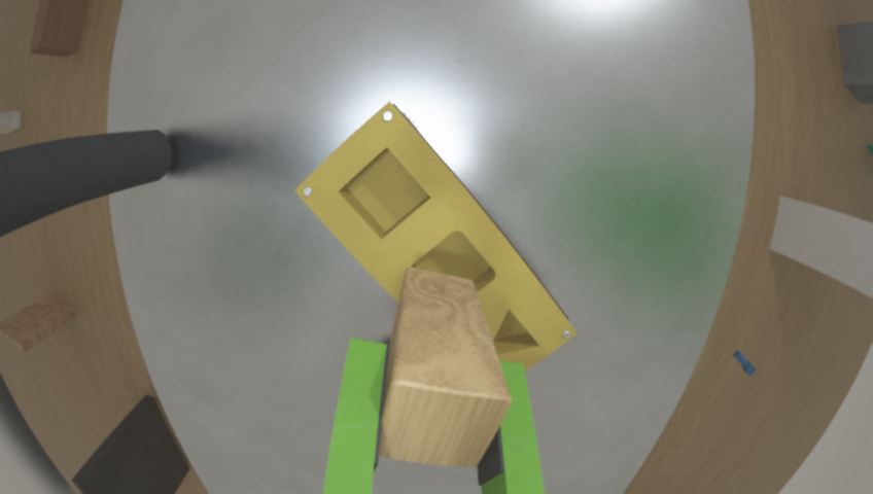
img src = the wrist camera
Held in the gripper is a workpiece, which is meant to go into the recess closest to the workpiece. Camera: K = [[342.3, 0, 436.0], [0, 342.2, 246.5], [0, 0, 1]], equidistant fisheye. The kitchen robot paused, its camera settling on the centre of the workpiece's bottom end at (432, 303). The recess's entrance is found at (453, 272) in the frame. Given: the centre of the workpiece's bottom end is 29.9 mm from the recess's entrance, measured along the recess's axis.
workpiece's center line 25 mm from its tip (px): (434, 333)
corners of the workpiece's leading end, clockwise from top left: (407, 267), (472, 281), (455, 335), (394, 323)
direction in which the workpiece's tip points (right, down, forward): [-0.03, -0.30, 0.95]
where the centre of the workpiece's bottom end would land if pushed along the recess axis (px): (432, 278)
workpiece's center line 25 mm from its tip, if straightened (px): (432, 332)
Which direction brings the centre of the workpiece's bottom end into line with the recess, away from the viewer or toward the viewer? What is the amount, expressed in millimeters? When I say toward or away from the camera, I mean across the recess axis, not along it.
2 mm toward
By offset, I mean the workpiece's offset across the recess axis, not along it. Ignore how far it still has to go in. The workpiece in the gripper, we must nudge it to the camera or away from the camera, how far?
To the camera, 2 mm.
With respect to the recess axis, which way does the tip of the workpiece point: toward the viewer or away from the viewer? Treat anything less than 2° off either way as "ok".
ok
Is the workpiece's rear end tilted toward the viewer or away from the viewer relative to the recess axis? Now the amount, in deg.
1° away
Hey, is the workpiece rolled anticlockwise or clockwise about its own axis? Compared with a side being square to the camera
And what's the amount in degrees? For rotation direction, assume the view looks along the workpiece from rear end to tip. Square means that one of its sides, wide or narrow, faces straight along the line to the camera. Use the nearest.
16° clockwise
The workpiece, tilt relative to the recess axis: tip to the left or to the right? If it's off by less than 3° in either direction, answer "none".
none
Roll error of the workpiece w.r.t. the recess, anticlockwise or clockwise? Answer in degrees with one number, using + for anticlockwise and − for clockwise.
+36
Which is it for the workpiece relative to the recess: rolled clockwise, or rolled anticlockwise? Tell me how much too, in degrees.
36° anticlockwise
